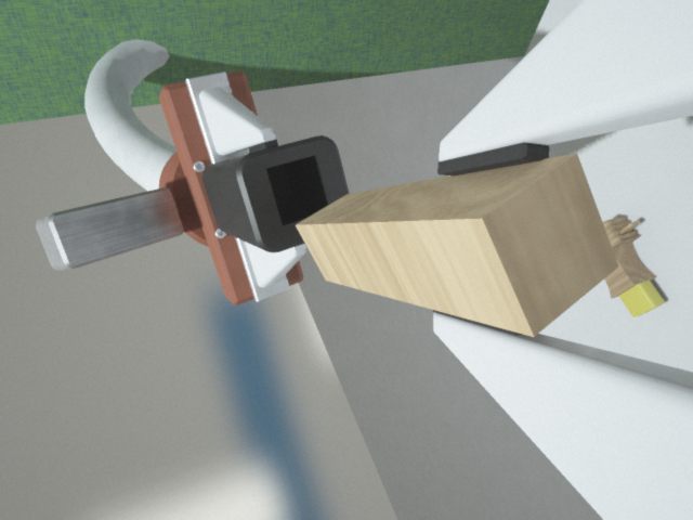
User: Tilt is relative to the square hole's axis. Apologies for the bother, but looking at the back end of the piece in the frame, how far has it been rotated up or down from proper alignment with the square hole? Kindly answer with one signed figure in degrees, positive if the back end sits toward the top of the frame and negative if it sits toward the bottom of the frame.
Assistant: +4°
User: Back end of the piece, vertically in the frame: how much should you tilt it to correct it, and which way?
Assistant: 4°, down
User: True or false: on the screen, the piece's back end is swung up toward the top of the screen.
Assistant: True
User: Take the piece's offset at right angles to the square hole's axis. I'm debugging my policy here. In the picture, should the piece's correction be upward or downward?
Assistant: Upward
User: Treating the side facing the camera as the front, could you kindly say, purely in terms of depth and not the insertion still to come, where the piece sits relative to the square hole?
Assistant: Behind it
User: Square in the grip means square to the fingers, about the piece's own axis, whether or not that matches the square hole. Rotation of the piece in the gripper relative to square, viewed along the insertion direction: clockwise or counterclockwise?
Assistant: Counterclockwise
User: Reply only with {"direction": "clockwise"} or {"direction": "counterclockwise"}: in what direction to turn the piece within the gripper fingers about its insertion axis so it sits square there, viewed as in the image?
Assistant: {"direction": "clockwise"}
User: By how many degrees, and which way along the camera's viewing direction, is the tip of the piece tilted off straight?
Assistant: 2° away from the camera
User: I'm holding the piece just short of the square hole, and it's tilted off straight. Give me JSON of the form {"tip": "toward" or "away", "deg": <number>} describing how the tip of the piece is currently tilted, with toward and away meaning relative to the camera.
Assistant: {"tip": "away", "deg": 2}
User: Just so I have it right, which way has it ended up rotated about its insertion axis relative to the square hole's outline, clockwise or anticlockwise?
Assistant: Anticlockwise
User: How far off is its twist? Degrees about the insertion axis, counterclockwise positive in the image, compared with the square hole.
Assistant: +12
